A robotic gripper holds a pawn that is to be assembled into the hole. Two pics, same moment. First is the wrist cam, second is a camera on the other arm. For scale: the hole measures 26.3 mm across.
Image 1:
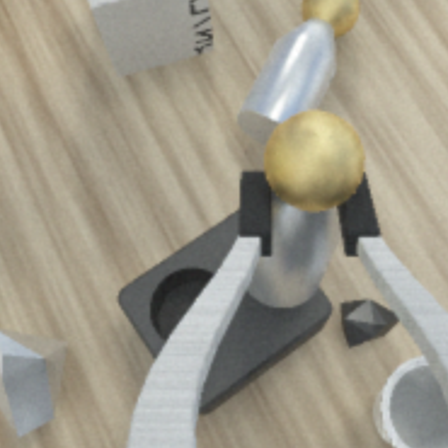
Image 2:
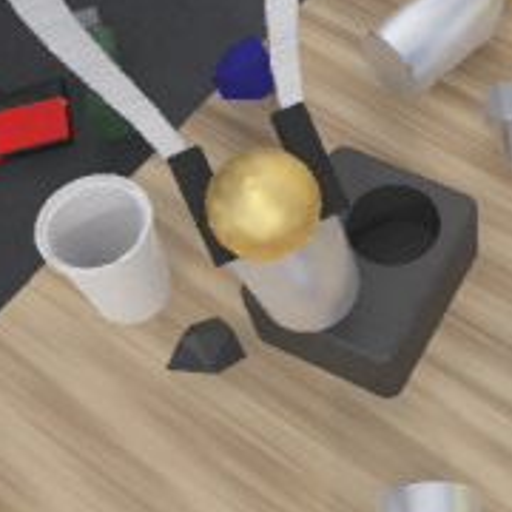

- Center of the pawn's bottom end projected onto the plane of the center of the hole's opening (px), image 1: (279, 275)
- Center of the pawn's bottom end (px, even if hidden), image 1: (280, 269)
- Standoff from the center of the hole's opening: 8.7 mm
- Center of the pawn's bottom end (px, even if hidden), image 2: (309, 283)
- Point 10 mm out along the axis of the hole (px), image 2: (390, 205)
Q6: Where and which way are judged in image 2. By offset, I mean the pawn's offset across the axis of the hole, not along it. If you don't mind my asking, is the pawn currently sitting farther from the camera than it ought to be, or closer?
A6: closer
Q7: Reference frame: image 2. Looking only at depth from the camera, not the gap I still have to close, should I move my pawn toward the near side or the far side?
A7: Toward the far side.
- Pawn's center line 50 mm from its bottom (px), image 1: (306, 184)
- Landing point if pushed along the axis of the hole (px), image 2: (314, 298)
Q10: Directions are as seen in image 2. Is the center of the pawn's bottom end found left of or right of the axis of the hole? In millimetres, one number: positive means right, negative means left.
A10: -25.0
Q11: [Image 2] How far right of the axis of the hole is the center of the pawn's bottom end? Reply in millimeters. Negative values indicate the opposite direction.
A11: -25.0
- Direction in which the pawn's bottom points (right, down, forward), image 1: [-0.10, 0.50, 0.86]
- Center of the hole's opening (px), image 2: (393, 224)
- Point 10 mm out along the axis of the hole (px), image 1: (187, 301)
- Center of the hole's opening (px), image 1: (190, 307)
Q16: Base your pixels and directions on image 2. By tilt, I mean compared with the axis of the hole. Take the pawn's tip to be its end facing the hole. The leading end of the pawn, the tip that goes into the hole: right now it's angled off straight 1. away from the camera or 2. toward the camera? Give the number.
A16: 1
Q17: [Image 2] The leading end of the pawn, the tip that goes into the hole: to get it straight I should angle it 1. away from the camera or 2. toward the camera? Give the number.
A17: 2
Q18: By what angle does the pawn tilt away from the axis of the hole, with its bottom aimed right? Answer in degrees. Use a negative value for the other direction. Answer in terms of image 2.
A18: 3
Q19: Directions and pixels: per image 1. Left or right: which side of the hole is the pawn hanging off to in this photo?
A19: right
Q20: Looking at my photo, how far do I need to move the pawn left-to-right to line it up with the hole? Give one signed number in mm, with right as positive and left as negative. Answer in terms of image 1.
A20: -28.4 mm
